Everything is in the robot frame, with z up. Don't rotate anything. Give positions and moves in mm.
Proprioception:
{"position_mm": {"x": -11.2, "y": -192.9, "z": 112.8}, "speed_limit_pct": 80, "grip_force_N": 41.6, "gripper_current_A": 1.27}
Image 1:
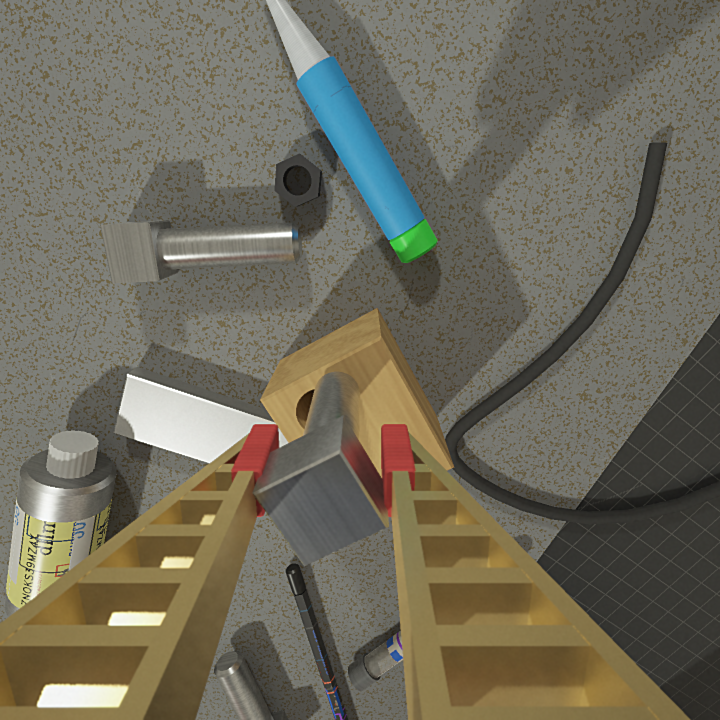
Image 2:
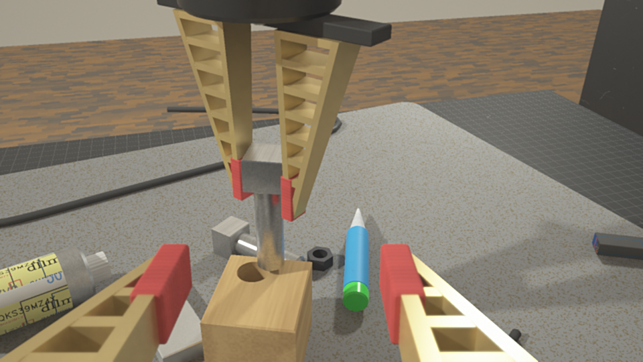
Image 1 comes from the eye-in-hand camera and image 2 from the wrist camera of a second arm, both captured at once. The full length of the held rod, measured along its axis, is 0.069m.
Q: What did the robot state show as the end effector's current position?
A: {"x": -11.2, "y": -192.9, "z": 112.8}

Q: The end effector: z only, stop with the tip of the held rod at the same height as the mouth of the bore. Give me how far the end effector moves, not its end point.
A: {"x": 0.0, "y": 0.0, "z": -1.7}

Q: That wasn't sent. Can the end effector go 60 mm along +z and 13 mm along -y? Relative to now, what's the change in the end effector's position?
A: {"x": 0.0, "y": -13.0, "z": 60.0}
